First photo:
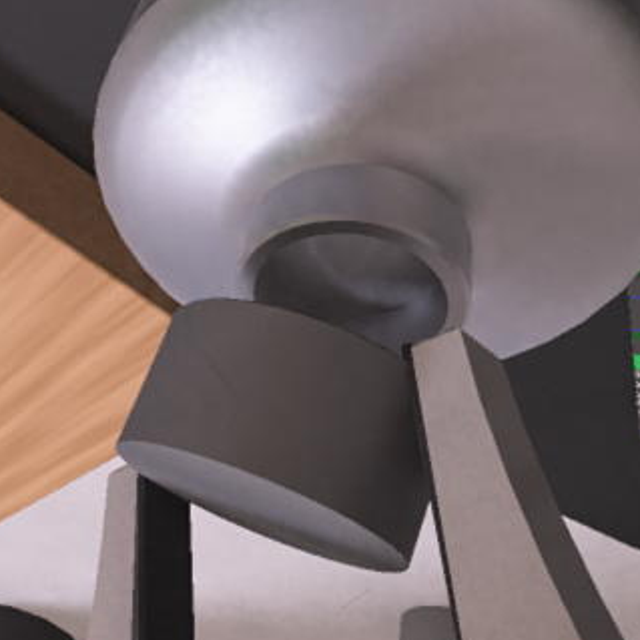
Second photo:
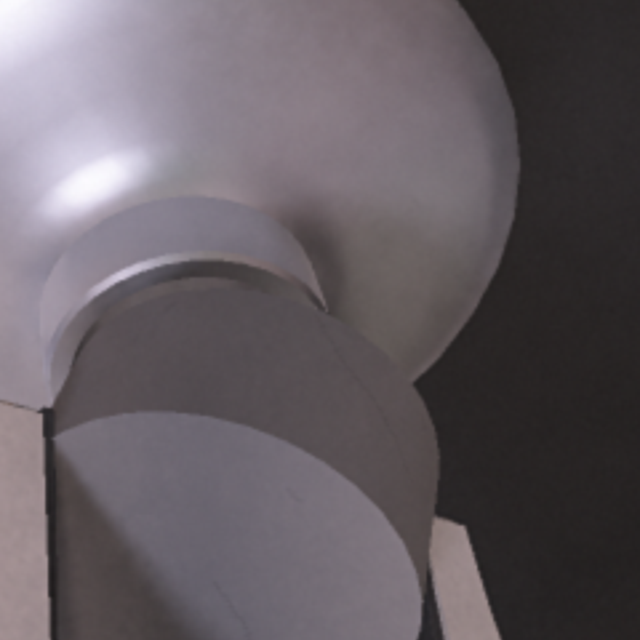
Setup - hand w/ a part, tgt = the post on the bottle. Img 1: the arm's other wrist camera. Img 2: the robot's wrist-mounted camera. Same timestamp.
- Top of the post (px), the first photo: (347, 303)
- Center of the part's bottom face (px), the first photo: (308, 371)
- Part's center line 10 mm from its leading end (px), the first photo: (275, 455)
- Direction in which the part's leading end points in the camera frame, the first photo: [0.40, -0.86, 0.32]
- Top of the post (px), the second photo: (190, 372)
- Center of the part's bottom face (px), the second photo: (242, 444)
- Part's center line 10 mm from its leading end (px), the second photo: (217, 525)
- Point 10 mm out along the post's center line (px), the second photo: (205, 447)
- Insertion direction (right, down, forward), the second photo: [-0.04, -0.64, 0.77]
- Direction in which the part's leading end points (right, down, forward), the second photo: [0.34, -0.55, 0.76]
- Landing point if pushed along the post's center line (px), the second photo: (216, 337)
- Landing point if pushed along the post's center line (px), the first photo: (323, 279)
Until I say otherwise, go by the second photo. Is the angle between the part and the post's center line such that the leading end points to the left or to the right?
Right
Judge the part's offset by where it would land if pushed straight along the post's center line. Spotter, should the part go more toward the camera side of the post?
No
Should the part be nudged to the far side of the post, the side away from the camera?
Yes
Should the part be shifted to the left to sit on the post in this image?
Yes
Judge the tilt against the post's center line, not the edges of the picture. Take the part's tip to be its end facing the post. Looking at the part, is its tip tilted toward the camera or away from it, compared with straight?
away
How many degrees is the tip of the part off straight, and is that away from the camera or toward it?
9°, away from the camera
